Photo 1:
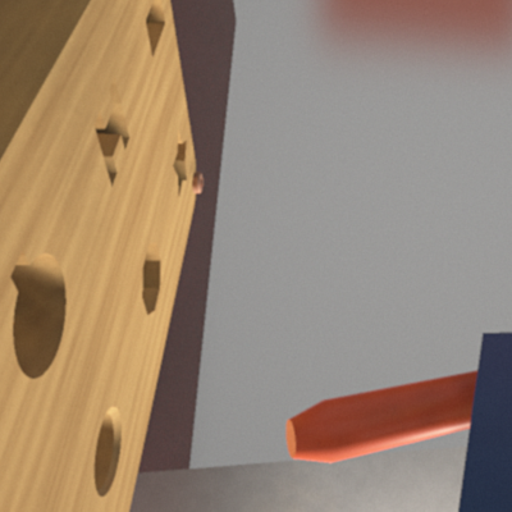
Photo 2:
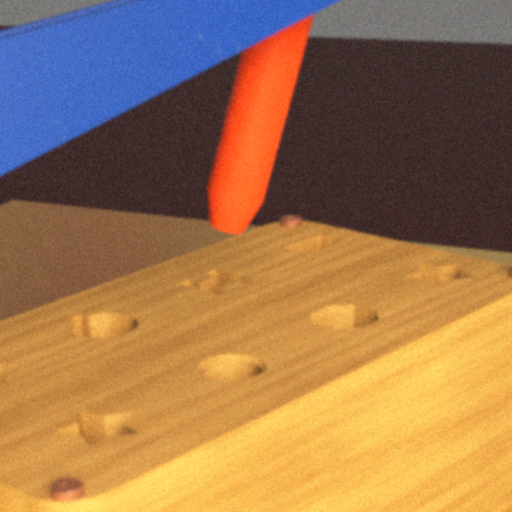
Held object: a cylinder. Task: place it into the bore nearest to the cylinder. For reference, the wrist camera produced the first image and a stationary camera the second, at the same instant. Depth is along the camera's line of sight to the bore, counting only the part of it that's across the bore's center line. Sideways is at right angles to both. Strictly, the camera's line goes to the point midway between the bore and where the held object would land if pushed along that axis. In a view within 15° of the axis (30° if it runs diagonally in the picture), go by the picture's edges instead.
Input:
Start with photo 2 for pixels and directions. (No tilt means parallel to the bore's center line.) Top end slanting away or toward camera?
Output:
away

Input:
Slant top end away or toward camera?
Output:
toward

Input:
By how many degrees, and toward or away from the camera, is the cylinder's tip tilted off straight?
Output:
3 degrees, toward the camera.

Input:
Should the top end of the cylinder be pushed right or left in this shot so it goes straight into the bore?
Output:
Left.
